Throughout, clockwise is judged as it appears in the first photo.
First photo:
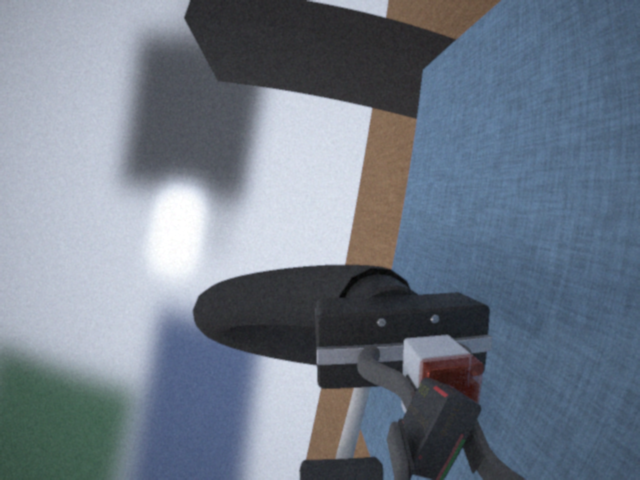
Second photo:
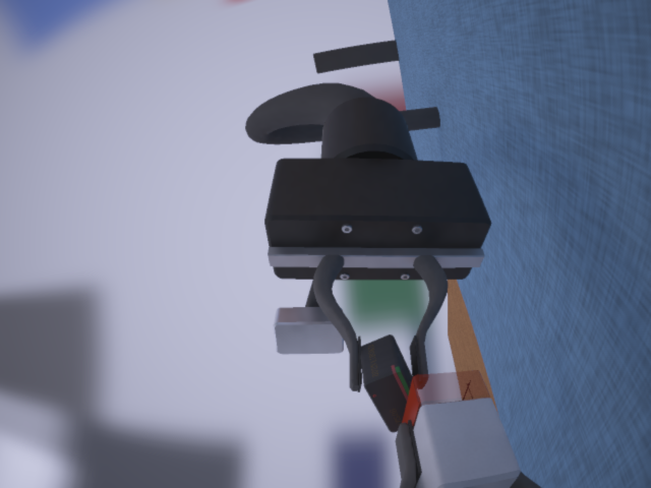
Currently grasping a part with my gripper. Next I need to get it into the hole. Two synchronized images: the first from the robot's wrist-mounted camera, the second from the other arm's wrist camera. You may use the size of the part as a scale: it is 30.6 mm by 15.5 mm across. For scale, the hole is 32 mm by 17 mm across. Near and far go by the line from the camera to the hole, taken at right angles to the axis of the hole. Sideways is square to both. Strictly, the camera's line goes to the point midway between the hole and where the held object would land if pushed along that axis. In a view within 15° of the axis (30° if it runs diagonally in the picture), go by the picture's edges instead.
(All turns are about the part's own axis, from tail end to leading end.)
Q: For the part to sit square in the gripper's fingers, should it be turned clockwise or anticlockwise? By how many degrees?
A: anticlockwise, 26°
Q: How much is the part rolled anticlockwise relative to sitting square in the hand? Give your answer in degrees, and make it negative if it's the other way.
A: -26
